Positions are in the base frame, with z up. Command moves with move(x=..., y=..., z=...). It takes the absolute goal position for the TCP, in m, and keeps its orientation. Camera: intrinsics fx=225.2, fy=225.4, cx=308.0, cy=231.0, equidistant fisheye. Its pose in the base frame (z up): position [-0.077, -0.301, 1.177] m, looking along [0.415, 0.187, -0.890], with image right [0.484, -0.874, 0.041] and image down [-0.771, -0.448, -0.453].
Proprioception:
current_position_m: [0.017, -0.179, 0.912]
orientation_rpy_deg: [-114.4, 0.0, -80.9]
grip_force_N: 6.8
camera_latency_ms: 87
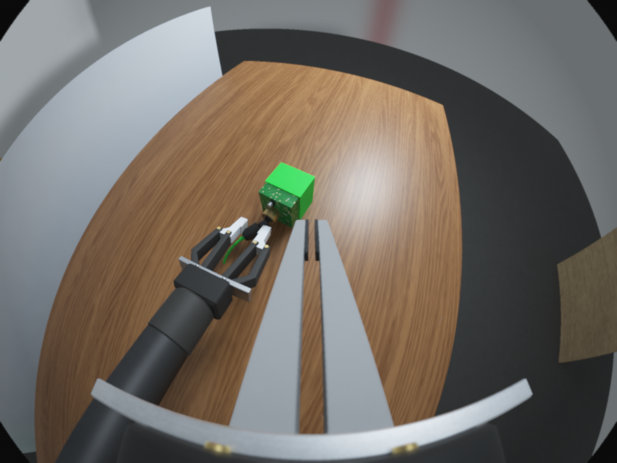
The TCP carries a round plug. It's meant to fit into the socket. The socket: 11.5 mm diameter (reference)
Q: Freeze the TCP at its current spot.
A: move(x=0.017, y=-0.179, z=0.912)

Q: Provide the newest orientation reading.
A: [-114.4, 0.0, -80.9]
